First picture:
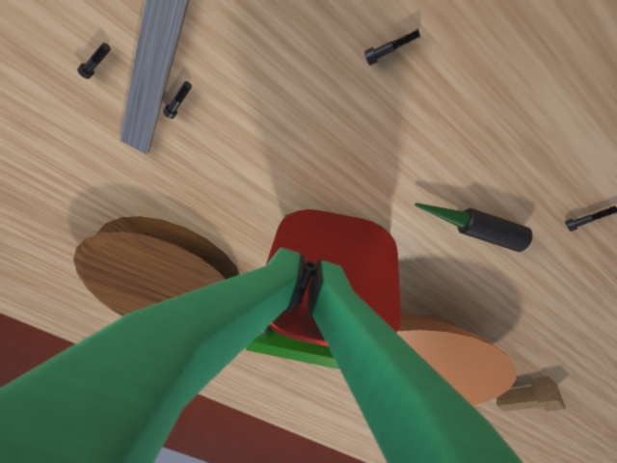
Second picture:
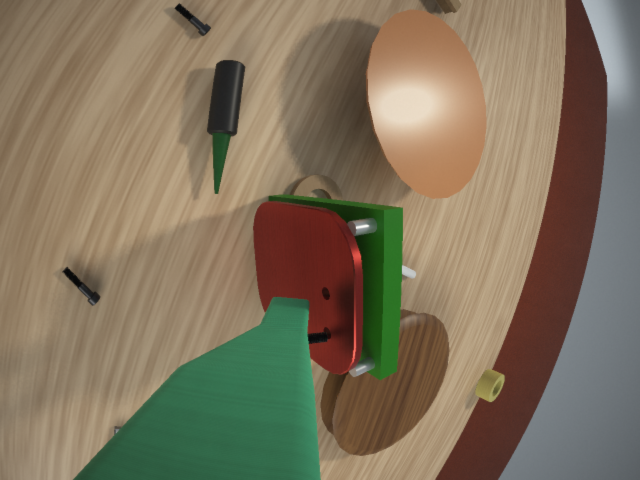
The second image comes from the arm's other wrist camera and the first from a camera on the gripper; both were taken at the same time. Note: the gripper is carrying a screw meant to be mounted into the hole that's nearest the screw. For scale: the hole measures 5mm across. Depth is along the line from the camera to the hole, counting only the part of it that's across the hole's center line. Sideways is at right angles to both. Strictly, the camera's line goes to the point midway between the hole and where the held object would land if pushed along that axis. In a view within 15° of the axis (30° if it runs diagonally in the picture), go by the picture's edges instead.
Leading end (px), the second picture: (326, 336)
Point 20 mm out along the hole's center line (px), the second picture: (280, 349)
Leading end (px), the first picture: (296, 301)
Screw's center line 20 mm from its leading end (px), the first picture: (309, 267)
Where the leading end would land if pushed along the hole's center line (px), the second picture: (329, 335)
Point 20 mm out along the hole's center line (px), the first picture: (302, 272)

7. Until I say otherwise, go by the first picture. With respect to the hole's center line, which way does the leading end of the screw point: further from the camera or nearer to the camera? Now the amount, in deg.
Nearer, 10 degrees
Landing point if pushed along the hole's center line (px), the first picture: (296, 303)
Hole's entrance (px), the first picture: (297, 300)
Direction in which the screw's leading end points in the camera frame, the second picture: [0.91, 0.01, 0.40]
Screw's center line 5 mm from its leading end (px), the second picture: (313, 338)

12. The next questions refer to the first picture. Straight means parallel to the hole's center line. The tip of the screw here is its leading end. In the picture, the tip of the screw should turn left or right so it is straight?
right

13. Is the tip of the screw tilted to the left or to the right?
The tip is tilted to the left.
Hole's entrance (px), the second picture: (327, 333)

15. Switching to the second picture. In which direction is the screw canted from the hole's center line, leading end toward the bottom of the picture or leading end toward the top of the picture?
Down
